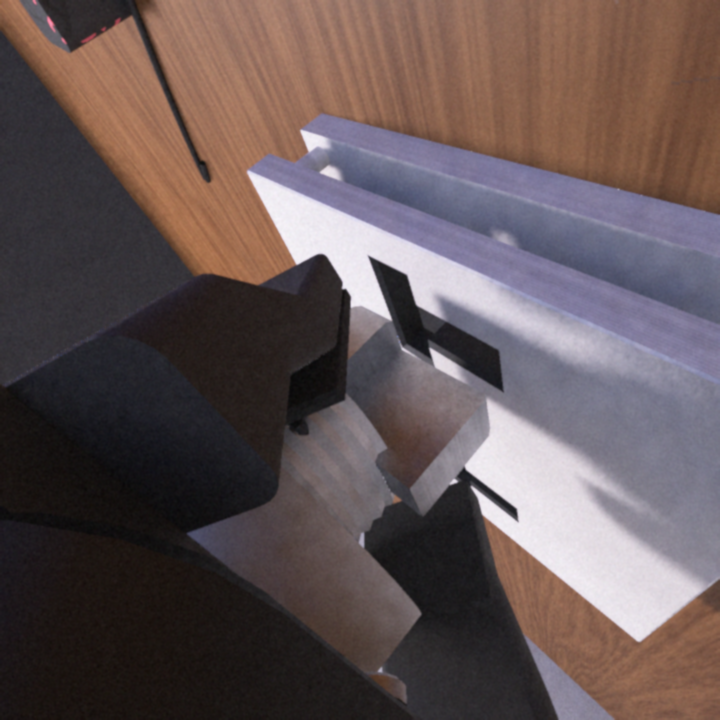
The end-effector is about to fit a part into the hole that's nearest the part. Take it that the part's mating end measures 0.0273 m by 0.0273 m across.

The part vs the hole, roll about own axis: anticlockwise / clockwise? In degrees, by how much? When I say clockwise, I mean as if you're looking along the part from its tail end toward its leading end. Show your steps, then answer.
Across its leading end, its midline runs from (379, 350) to (488, 411)
Matched to the hole, that would run from (378, 349) to (488, 412)
So it's rolled about 1° anticlockwise
Answer: anticlockwise, 1 degree
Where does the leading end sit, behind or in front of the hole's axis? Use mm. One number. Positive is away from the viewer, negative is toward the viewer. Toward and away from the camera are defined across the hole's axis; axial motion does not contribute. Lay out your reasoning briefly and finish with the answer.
Leading end at (428, 378), hole at (438, 336)
Gap along the axis ≈ 8.8 mm
Pushed straight in, it lands at (459, 347)
Its miss has a component of 6.7 px toward the viewer
Scale that way ≈ 2.04 px/mm
Offset = 6.7 / 2.04 = 3.3 mm
Answer: -3.3
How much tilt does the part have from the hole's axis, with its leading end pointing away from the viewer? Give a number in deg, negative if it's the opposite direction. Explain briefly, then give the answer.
If it were straight, the part would be seen about 72° from end-on
It's seen about 68° from end-on
Its tail end leans 72 - 68 = 4° toward the viewer, so its leading end points away from the viewer
Answer: +4
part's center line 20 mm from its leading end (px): (355, 457)
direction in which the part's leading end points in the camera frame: [0.67, -0.67, 0.31]
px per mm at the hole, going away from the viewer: 2.0
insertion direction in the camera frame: [0.70, -0.67, 0.24]
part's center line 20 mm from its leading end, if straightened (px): (352, 456)
